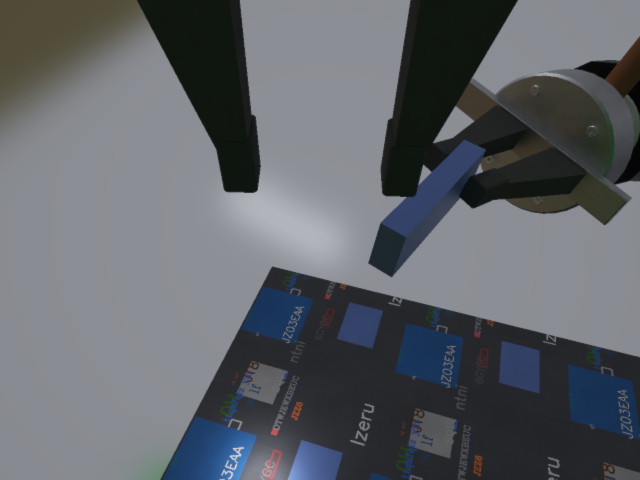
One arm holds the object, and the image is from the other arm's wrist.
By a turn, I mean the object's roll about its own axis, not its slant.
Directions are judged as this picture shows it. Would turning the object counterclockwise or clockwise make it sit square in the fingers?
clockwise
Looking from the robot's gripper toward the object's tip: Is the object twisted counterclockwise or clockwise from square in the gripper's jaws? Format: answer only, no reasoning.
clockwise
